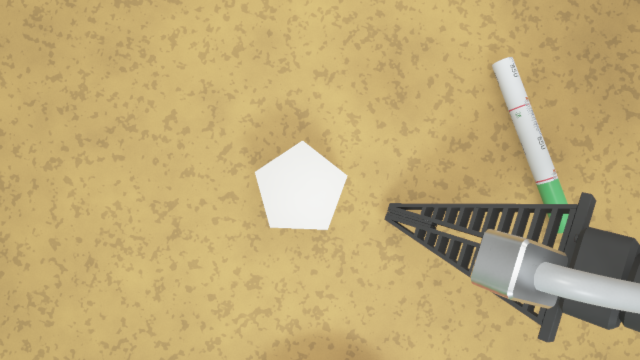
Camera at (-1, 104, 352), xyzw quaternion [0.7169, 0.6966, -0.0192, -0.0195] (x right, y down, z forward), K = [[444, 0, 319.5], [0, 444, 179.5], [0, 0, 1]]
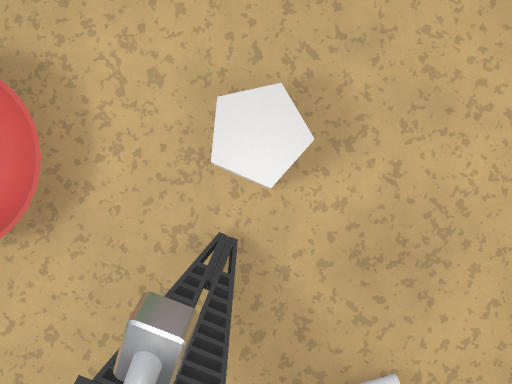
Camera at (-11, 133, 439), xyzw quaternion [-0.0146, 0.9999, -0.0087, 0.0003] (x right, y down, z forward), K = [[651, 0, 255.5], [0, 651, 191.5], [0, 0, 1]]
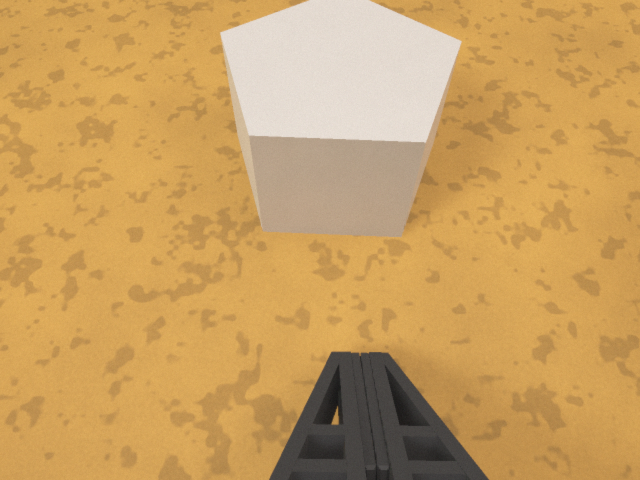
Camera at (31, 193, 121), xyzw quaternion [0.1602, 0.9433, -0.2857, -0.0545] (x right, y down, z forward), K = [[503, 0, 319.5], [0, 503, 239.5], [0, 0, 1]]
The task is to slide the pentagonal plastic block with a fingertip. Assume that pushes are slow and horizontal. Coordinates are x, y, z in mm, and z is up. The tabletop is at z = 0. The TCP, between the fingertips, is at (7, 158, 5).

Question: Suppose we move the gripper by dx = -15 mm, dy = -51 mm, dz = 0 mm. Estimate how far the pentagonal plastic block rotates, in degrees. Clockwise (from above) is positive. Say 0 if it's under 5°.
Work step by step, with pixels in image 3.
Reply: The push goes from (358, 372) to (341, 196).
In image 3, it goes mostly up.
The center of mass is at (336, 118). Projected to the push's height, it's at (335, 153).
The push's line passes through the center of mass.
Pushing up, through the center of mass, slides it with almost no turn.
Answer: 0

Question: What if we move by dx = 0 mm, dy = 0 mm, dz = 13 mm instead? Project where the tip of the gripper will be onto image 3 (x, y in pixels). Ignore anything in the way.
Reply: (363, 352)
